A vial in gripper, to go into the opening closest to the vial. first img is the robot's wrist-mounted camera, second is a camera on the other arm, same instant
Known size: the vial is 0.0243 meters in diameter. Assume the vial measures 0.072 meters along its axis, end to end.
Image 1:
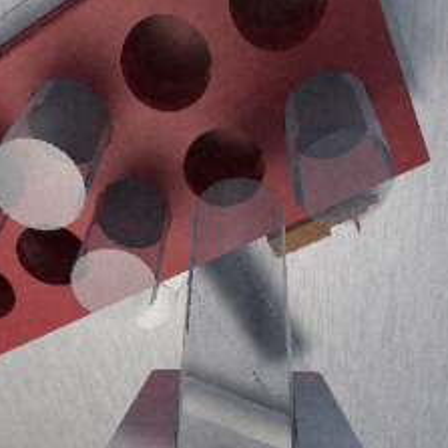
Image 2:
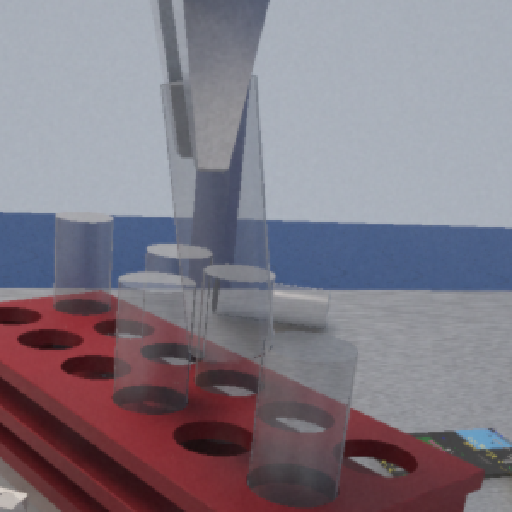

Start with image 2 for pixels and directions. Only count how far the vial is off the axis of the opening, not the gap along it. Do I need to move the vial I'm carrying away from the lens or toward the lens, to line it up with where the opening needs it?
I need to move it away from the lens.

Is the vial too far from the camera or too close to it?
Too close to the camera, by 4.3 mm.

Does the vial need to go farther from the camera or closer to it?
Farther from the camera, by 4.3 mm.

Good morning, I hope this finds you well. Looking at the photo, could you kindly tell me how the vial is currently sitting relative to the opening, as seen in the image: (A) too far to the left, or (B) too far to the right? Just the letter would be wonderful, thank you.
B

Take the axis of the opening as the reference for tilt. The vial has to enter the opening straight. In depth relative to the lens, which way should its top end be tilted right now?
Away from the lens

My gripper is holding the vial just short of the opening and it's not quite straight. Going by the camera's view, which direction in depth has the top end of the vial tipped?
Toward the camera

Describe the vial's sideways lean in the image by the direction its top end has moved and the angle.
Left, 10°

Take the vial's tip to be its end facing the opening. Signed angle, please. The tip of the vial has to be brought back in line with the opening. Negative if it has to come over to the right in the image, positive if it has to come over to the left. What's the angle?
10°
